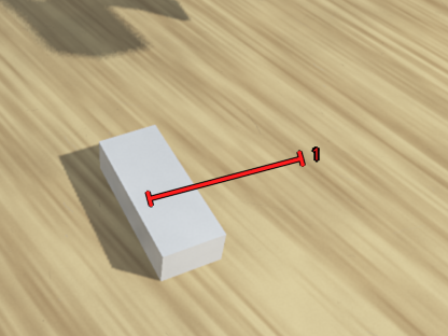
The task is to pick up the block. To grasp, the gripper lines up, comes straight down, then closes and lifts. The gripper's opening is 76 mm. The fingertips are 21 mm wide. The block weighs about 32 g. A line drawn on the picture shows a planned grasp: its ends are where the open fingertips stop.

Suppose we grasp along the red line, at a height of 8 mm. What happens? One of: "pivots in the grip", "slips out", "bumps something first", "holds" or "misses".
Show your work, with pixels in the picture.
Open fingertips: (149, 198) and (301, 158)
Way in: a finger hits the block at (141, 168).
Answer: bumps something first
